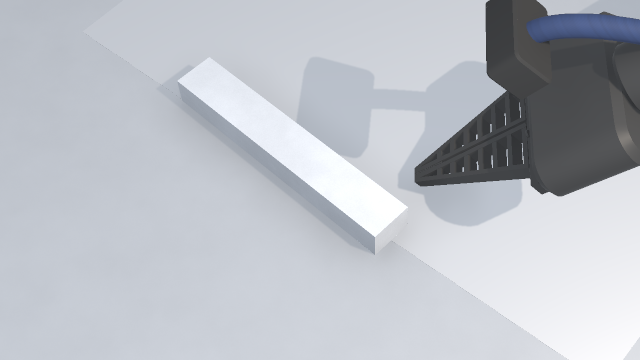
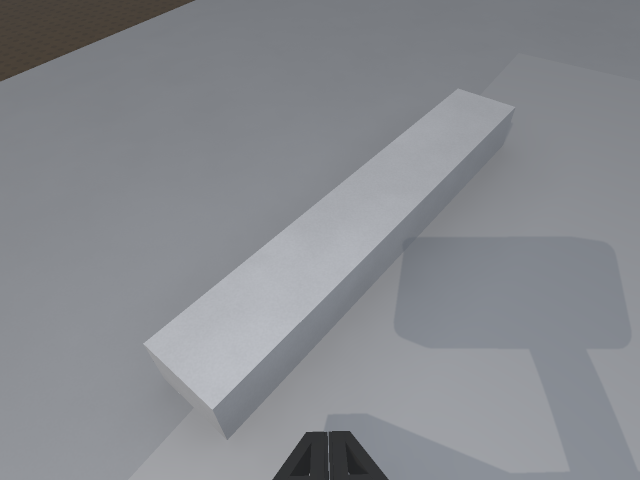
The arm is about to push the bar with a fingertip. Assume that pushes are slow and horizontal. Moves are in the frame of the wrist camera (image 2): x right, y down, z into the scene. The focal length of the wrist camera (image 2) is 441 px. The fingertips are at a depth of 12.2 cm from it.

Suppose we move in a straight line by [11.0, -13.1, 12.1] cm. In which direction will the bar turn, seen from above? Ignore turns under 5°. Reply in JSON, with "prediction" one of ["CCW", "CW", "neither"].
{"prediction": "neither"}

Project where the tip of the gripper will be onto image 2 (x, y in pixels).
[523, 105]
